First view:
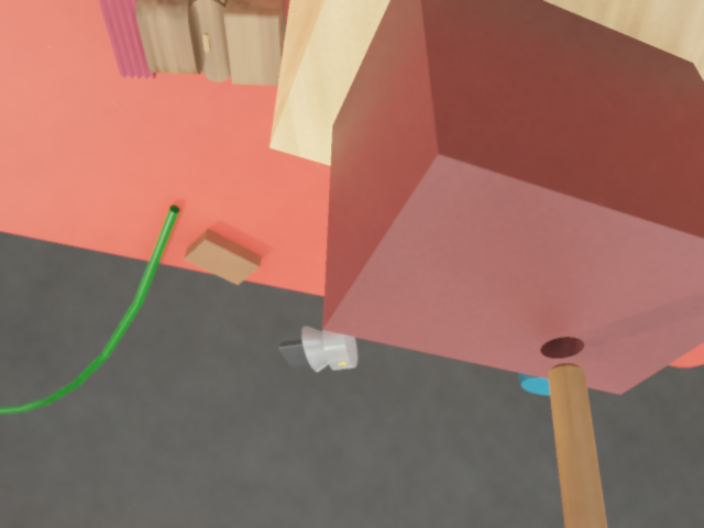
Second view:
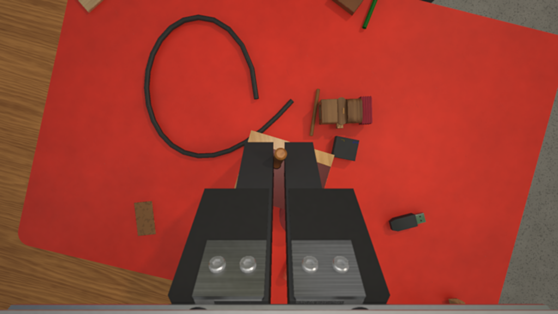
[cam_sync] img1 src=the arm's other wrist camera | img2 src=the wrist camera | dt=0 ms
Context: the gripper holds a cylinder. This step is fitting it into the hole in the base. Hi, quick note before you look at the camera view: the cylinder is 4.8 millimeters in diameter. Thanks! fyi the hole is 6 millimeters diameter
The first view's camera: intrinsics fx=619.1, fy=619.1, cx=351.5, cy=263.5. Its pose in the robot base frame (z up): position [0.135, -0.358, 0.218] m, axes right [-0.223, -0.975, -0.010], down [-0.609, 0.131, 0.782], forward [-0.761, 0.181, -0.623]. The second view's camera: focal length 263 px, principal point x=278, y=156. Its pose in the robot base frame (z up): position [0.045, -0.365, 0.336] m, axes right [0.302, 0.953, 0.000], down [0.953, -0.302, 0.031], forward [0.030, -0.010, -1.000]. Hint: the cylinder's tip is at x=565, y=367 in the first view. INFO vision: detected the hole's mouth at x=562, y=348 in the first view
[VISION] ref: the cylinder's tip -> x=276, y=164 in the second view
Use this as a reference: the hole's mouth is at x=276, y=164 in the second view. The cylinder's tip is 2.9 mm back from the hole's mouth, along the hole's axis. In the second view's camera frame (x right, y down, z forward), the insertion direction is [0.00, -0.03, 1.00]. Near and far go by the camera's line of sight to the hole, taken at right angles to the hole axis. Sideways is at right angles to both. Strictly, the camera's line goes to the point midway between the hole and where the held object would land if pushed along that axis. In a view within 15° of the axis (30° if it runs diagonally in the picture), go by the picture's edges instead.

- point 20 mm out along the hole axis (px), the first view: x=595, y=491
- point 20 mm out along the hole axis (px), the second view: x=276, y=166
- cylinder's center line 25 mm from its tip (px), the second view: x=277, y=161
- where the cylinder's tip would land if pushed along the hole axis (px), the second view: x=276, y=164
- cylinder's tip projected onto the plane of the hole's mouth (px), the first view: x=561, y=348
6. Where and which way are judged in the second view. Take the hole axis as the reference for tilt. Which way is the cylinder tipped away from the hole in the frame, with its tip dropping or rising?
dropping
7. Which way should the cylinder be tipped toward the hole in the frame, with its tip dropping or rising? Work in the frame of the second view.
rising
